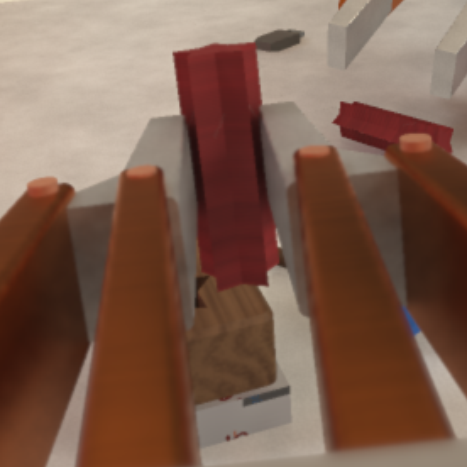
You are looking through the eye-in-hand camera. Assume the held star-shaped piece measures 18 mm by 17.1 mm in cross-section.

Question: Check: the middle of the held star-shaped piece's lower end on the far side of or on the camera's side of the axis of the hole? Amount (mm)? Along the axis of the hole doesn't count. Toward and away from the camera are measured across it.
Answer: camera's side, 11.8 mm

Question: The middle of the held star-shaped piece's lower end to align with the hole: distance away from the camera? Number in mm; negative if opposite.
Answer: 11.8

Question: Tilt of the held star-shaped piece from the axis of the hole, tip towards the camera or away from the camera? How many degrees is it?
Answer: towards, 9°

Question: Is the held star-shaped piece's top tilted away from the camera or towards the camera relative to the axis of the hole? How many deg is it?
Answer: away, 9°

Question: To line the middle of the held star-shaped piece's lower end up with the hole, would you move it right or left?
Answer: left

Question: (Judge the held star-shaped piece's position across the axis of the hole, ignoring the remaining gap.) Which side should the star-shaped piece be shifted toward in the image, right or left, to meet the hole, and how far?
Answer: Left, 16.4 mm

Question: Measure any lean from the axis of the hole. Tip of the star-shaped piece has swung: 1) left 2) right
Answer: 2

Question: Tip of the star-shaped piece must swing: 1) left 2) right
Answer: 1

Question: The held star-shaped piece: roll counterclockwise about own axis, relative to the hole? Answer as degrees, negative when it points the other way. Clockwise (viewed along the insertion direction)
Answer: -14

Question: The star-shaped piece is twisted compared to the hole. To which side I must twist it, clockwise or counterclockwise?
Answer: Counterclockwise
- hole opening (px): (173, 292)
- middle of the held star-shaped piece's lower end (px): (241, 273)
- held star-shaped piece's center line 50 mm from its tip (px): (215, 55)
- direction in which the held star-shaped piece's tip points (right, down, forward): [0.12, 0.97, 0.20]
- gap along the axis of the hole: 11.8 mm
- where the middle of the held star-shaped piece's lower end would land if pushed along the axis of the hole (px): (244, 316)
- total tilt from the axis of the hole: 9°
